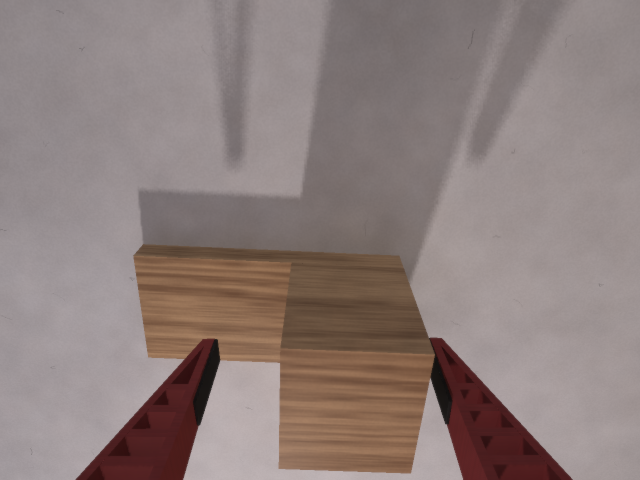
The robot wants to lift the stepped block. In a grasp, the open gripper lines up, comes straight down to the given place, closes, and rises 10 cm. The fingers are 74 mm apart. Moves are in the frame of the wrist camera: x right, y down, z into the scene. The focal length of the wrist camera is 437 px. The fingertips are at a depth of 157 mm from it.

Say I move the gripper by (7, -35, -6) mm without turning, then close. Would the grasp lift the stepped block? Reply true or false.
false

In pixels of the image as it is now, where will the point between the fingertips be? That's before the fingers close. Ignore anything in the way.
(343, 251)

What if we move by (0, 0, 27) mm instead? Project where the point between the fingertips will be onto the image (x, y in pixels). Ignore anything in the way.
(321, 333)
